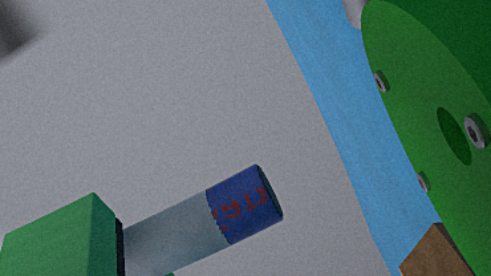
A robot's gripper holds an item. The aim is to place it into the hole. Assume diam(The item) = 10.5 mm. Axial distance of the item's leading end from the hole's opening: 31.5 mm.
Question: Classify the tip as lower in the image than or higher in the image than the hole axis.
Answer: higher
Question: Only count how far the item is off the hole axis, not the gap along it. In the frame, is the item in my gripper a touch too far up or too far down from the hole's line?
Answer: up
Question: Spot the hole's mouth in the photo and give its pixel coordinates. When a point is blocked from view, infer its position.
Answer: (454,136)
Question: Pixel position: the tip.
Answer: (271,190)
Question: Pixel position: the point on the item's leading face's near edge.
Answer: (268,190)
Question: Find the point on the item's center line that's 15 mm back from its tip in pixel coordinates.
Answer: (191,230)
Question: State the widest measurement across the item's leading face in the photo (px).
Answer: 61 px
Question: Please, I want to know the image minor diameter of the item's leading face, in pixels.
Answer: 5 px
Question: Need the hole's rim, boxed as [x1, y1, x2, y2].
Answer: [436, 107, 471, 165]
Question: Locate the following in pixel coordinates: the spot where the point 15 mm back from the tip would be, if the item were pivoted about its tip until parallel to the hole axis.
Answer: (191,230)
